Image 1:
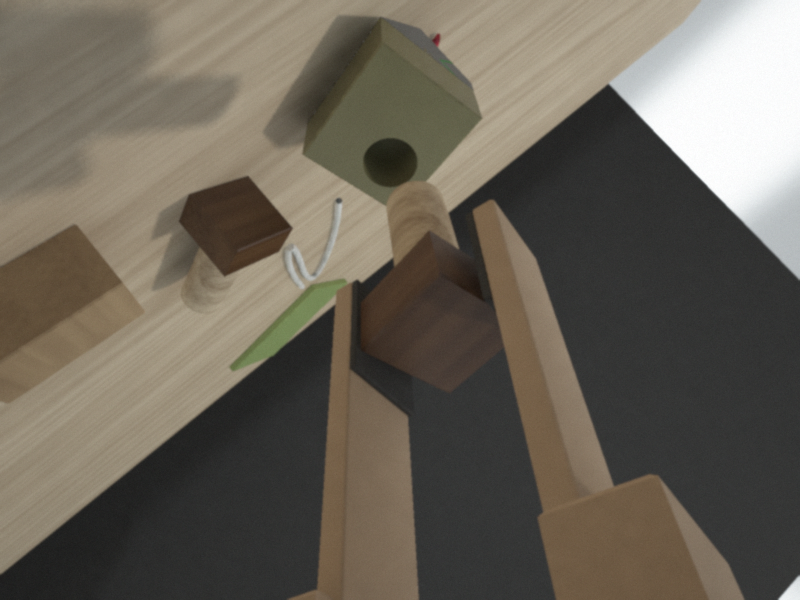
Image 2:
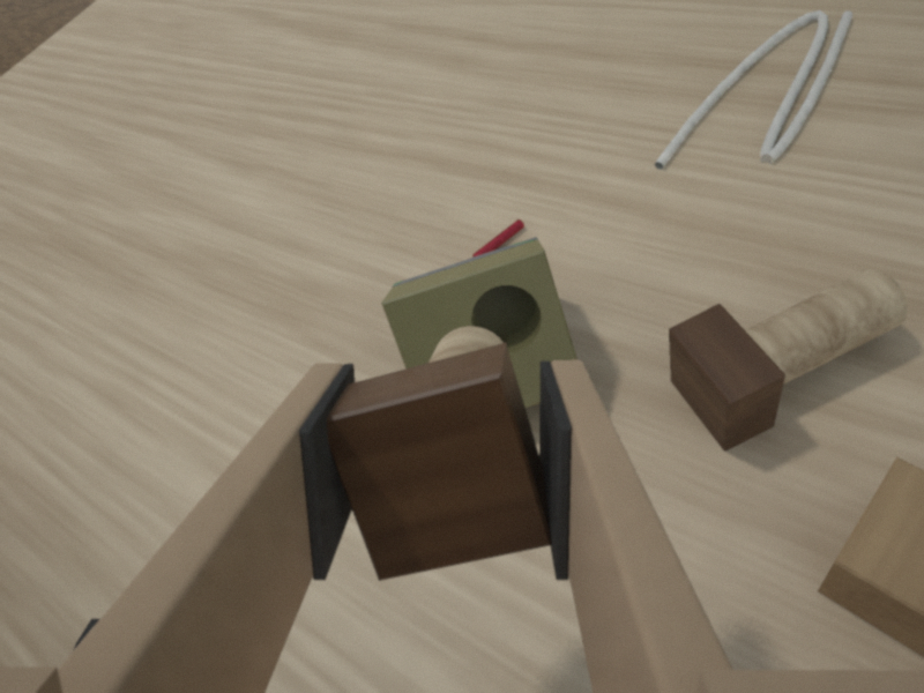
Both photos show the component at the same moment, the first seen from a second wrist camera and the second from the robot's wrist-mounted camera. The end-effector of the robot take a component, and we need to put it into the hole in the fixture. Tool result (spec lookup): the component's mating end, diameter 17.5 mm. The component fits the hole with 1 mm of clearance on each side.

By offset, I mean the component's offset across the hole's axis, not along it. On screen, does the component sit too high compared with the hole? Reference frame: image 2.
No
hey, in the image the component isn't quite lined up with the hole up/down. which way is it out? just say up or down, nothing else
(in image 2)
down
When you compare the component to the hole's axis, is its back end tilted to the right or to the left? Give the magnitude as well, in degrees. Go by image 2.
4° left
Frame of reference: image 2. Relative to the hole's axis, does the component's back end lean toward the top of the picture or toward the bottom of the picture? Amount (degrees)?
0°
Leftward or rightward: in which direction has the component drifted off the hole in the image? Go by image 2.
Leftward
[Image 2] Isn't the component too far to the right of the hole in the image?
No
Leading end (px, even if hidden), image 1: [414, 203]
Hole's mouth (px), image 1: [390, 163]
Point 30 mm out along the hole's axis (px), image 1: [392, 211]
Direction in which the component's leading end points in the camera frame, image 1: [-0.10, -0.64, 0.76]
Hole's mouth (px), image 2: [506, 319]
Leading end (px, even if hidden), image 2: [472, 361]
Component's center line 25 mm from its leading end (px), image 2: [460, 400]
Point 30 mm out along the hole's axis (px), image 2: [510, 349]
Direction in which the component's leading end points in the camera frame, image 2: [0.10, -0.27, 0.96]
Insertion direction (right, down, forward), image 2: [0.03, -0.27, 0.96]
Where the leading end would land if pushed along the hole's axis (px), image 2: [474, 324]
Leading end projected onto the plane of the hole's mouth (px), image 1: [408, 147]
